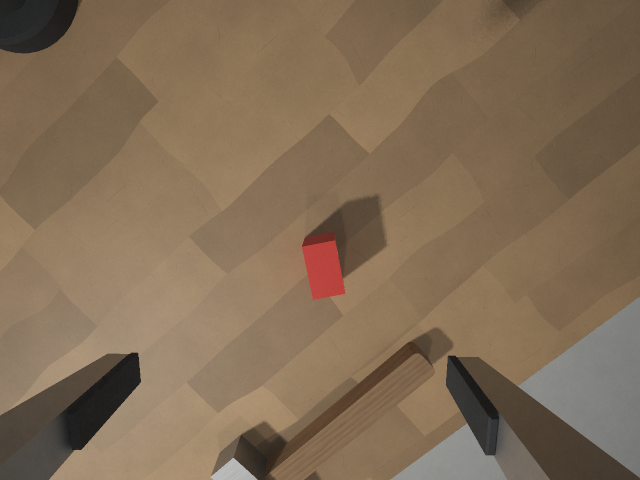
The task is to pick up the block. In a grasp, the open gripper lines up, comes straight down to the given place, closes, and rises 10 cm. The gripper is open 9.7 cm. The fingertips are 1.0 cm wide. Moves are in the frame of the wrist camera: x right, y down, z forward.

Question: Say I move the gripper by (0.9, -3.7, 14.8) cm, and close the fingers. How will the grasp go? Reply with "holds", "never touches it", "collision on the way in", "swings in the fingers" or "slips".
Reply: holds

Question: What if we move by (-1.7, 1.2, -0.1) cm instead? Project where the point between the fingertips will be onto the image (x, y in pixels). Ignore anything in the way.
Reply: (237, 407)

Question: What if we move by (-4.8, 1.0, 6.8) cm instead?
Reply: (206, 341)

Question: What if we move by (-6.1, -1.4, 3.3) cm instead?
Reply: (147, 306)

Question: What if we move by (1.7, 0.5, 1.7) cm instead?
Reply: (343, 364)

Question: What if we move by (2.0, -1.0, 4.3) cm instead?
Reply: (346, 310)

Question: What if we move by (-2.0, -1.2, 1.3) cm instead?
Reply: (237, 320)

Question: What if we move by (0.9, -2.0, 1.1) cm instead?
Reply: (321, 300)

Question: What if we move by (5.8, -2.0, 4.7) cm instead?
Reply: (430, 287)
